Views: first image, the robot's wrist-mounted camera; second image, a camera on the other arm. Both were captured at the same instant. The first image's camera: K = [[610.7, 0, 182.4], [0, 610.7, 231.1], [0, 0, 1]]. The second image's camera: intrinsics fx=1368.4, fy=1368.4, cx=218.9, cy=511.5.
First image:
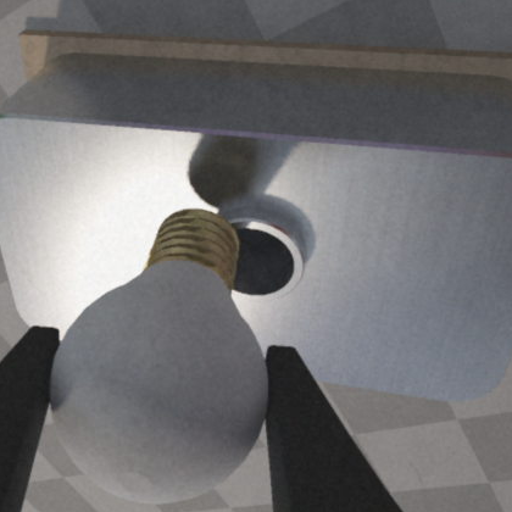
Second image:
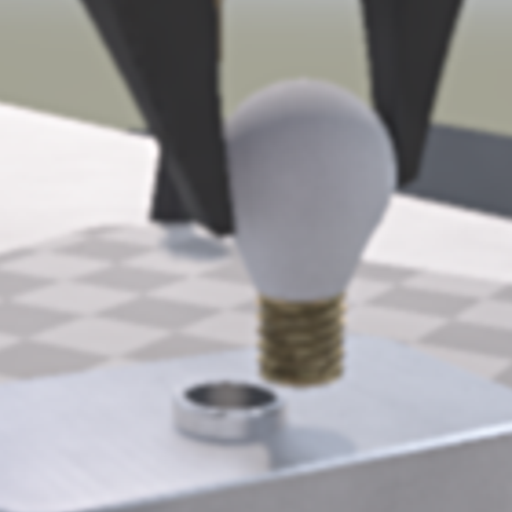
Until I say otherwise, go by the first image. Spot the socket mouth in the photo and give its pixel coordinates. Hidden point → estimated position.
(251, 263)
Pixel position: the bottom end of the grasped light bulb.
(197, 240)
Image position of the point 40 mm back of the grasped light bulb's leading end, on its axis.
(141, 453)
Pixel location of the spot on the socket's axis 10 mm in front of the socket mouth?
(241, 302)
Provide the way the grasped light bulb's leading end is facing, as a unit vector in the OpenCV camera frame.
[0.18, -0.58, 0.79]
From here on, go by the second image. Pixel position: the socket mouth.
(230, 395)
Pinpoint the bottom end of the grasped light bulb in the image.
(300, 374)
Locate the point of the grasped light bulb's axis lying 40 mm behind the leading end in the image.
(302, 107)
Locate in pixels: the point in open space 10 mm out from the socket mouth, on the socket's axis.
(232, 334)
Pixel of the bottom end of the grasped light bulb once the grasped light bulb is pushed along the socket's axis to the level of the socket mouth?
(299, 401)
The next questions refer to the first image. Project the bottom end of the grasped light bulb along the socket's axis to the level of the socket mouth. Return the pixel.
(203, 225)
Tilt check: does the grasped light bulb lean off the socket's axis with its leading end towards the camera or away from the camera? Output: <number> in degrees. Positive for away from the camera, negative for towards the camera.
+1
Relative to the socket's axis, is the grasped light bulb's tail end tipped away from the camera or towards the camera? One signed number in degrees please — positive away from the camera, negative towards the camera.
-1
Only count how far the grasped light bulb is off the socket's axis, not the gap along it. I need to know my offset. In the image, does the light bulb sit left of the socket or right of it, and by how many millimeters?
Left of it, 10 mm
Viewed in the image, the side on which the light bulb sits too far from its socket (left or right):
Left
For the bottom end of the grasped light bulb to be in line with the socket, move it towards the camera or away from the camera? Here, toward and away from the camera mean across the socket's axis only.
away
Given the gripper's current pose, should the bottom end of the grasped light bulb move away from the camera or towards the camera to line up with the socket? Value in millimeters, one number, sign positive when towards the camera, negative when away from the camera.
-5
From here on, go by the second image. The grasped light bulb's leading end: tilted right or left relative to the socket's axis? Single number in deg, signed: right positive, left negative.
+3
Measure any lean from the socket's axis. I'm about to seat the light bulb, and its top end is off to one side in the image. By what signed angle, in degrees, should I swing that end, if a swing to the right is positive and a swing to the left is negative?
3°
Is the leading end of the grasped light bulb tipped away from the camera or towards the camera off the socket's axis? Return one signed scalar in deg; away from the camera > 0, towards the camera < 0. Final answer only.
+2
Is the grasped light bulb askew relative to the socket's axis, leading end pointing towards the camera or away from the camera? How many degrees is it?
away, 2 degrees
